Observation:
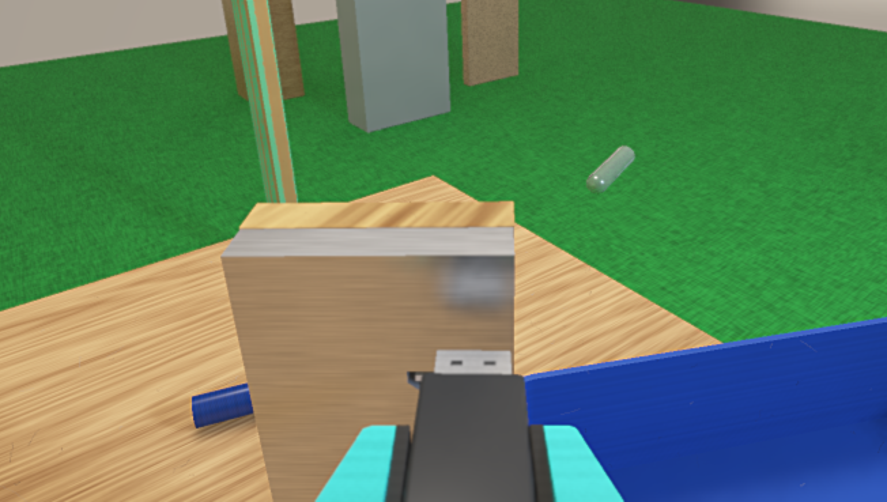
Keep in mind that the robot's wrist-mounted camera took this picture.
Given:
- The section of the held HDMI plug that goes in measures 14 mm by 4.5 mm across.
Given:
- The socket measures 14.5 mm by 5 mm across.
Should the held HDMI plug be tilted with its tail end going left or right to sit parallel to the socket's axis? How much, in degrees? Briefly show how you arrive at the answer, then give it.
Tip at [473, 359]
30 mm back along its center line: [470, 479]
If it were straight, that would be at [467, 493]
The difference has a component of 1.2 px right
At about 6.68 px/mm, that's 1.2 / 6.68 = 0.2 mm
Its tail end leans asin(0.2 / 30) = 0° that way
Answer: 0°
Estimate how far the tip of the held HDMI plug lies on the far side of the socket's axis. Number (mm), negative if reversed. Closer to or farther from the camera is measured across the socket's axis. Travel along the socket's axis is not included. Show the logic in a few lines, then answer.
Tip at [473, 359], socket at [441, 380]
Gap along the axis ≈ 9.0 mm
Pushed straight in, it lands at [475, 330]
Its miss has a component of 52.7 px closer to the camera
Scale that way ≈ 3.79 px/mm
Offset = 52.7 / 3.79 = 13.9 mm
Answer: -13.9
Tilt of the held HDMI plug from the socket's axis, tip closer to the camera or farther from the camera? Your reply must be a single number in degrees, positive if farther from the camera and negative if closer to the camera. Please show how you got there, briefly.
If it were straight, the held HDMI plug would be seen about 40° from end-on
It's seen about 35° from end-on
Its tail end leans 40 - 35 = 5° closer to the camera, so its tip points farther from the camera
Answer: +5
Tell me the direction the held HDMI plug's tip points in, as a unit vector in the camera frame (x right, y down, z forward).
[0.01, -0.32, 0.95]
